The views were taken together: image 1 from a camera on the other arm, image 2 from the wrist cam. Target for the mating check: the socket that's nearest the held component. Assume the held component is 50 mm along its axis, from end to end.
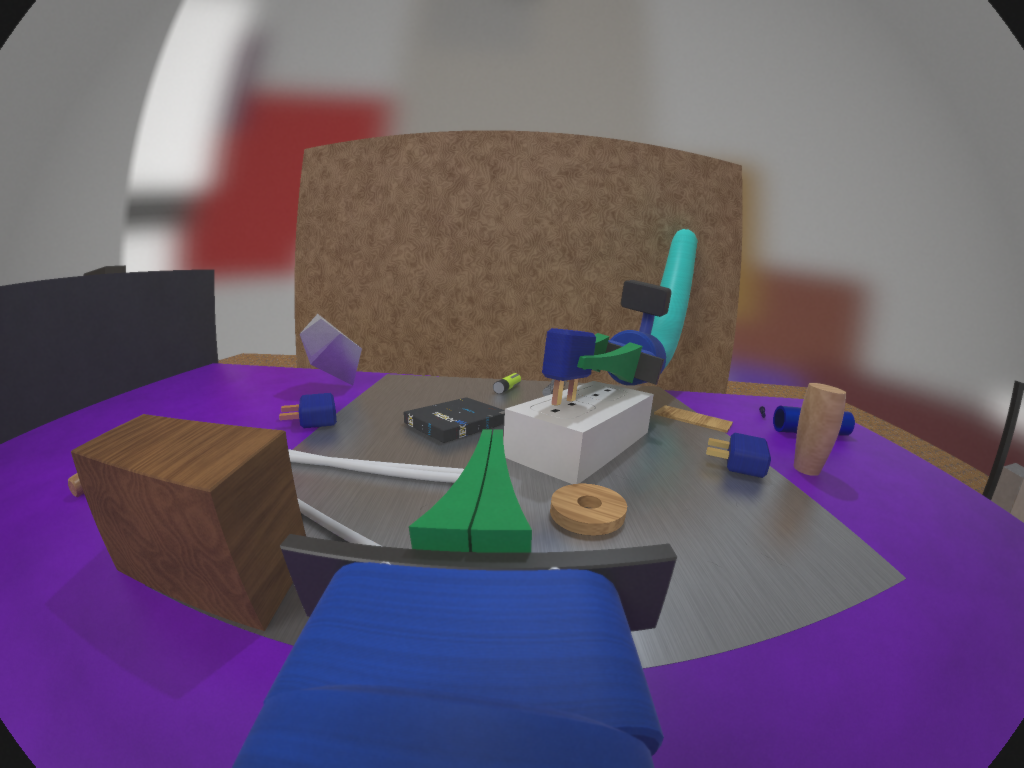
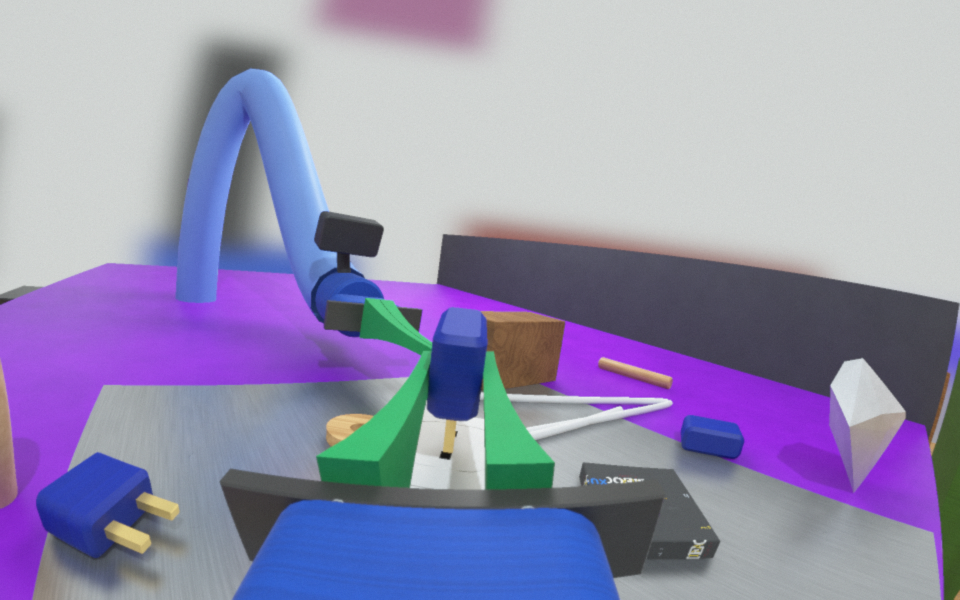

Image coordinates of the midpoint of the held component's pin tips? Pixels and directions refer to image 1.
(563, 402)
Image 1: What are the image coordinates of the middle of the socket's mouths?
(563, 407)
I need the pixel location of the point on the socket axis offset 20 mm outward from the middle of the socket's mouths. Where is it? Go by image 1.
(566, 379)
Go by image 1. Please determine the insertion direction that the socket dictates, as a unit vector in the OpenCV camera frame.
[-0.05, 0.97, 0.24]
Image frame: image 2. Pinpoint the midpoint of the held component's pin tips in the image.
(450, 435)
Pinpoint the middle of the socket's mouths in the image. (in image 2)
(449, 443)
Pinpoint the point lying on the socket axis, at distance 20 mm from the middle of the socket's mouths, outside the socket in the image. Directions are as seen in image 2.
(454, 400)
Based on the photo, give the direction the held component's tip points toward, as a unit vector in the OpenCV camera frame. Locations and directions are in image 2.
[-0.12, 0.97, 0.20]
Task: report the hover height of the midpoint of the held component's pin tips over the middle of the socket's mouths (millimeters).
3.6
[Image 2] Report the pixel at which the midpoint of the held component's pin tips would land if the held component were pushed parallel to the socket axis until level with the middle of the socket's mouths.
(449, 442)
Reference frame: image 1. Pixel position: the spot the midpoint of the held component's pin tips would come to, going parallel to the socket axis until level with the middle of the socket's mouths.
(563, 407)
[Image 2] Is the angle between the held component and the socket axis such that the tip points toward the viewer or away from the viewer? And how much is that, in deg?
5° away
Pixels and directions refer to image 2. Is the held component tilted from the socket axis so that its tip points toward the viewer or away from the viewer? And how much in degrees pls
5° away
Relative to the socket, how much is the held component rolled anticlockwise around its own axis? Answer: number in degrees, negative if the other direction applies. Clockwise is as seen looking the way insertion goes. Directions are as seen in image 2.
4
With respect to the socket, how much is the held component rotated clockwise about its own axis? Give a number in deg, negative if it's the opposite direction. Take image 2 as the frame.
-4
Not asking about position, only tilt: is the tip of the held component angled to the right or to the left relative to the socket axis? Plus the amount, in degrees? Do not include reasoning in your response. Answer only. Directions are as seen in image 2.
1° right
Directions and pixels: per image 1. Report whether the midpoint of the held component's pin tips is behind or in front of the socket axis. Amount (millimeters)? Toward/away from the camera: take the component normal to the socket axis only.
0.8 mm in front
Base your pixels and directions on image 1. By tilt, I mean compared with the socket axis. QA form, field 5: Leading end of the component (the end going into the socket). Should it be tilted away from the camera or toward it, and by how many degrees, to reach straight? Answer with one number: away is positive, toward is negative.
4°
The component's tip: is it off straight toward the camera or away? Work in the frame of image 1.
Toward, by 4°.
